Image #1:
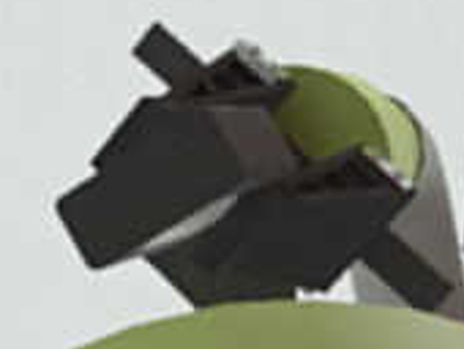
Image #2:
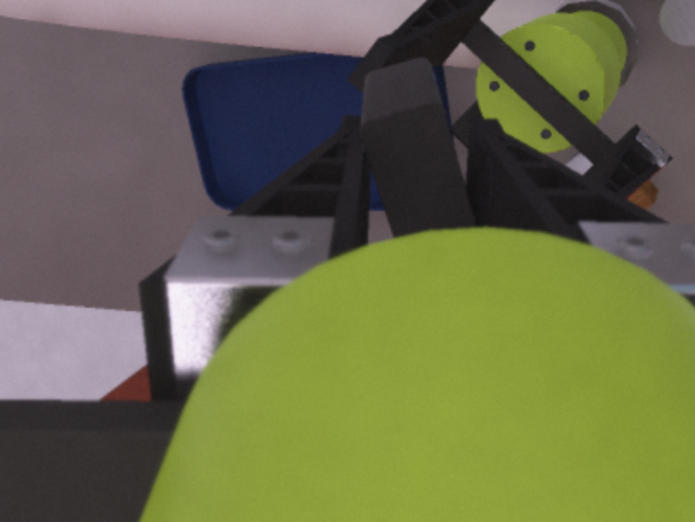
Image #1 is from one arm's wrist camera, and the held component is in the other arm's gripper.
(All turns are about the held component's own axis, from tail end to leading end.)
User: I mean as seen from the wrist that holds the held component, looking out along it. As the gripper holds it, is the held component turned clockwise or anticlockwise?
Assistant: Anticlockwise
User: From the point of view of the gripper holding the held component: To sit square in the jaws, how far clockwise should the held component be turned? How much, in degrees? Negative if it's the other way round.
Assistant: 18
